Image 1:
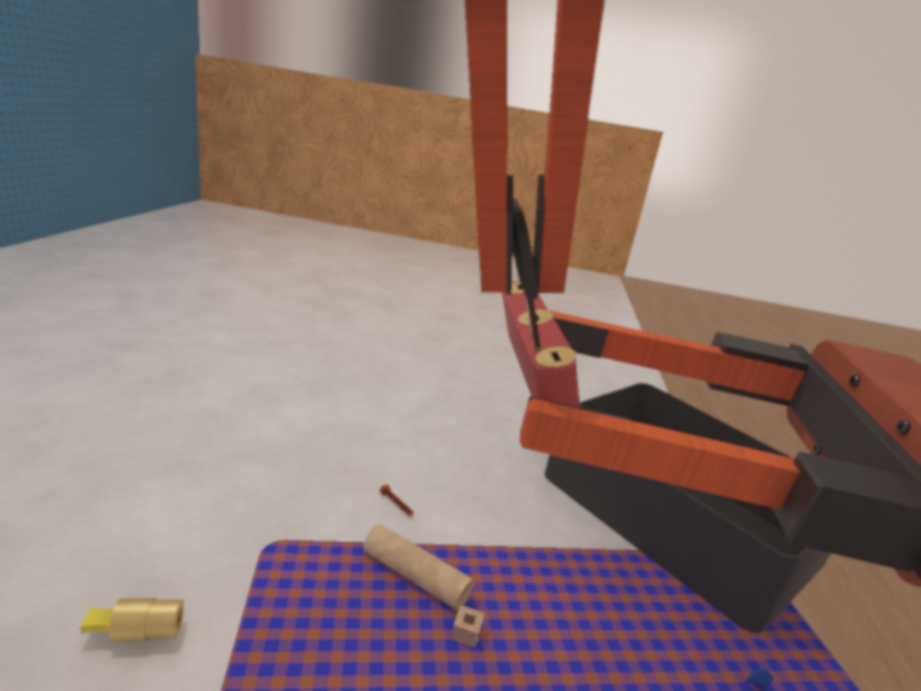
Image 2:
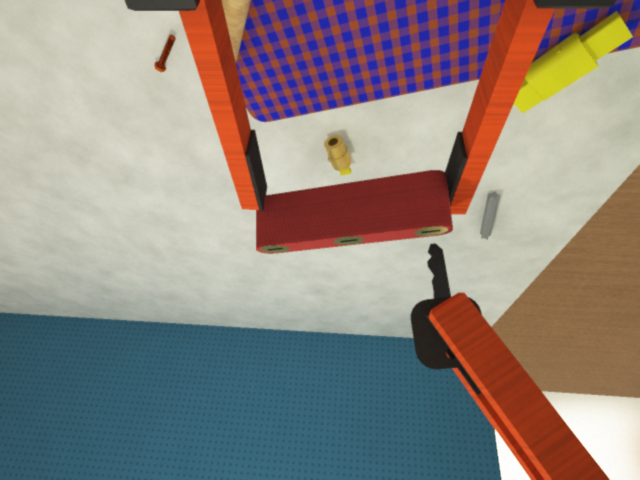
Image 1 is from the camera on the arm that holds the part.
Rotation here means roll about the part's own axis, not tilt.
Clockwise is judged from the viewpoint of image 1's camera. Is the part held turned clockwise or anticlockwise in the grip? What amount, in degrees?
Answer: 9° anticlockwise
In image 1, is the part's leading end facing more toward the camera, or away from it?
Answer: away
